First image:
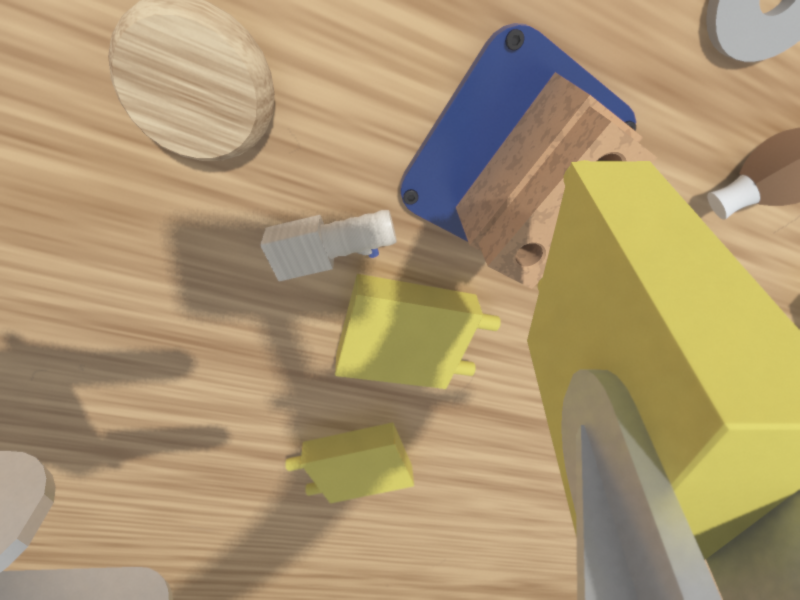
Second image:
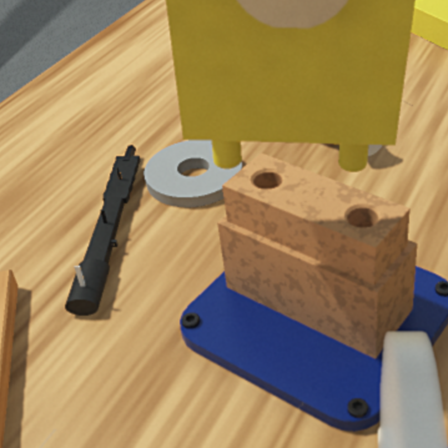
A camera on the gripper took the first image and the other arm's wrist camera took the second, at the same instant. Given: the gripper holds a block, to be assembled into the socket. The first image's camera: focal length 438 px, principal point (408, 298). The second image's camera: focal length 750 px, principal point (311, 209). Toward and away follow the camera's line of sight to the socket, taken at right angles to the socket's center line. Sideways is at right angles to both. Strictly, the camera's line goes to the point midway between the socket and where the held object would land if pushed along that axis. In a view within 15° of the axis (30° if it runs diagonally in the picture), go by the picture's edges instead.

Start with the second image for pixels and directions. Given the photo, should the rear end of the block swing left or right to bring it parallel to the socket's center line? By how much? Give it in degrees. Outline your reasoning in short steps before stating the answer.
Leading end at (290, 162)
30 mm back along its center line: (290, 59)
If it were straight, that would be at (283, 52)
The difference has a component of 7.4 px right
At about 4.56 px/mm, that's 7.4 / 4.56 = 1.6 mm
Its rear end leans asin(1.6 / 30) = 3° that way, so its leading end points left
So: 3° left
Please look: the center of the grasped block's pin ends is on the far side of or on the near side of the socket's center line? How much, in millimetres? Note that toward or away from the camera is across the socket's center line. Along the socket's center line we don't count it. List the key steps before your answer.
The second image: leading end at (290, 162), socket at (313, 196)
The first image: leading end at (563, 233), socket at (566, 216)
Let g be the gap along the axis, d the offset away from the second image's camera, and s the offset to the right in the second image
s ≈ -5.6 mm
In the second image it looks 8.5 mm out along the axis: 0.78 g + 0.62 d + 0.01 s = 8.5
In the first image it looks -3.0 mm across the axis (right is positive): 0.79 d - 0.62 s = -3.0
Solving: g = 17.5 mm, d = -8.2 mm
So: 8.2 mm to the near side
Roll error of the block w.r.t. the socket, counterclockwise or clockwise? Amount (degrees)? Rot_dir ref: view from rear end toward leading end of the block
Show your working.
Across its leading end, its midline runs from (213, 160) to (366, 164)
Matched to the socket, that would run from (229, 134) to (355, 193)
So it's rolled about 33° counterclockwise
So: 33° counterclockwise
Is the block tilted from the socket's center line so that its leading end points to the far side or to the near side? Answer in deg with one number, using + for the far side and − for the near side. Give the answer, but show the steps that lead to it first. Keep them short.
If it were straight, the block would be seen about 54° from end-on
It's seen about 48° from end-on
Its rear end leans 54 - 48 = 6° to the near side, so its leading end points to the far side
So: 6
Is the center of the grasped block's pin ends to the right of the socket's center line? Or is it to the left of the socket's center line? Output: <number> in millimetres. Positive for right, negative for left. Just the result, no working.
-5.6
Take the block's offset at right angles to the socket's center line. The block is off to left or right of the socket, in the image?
Left
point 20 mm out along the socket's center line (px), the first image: (596, 255)
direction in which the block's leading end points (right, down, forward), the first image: [0.01, -0.68, 0.74]
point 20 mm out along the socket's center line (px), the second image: (311, 134)
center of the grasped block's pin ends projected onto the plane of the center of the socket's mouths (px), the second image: (293, 216)
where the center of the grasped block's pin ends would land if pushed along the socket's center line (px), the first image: (540, 200)
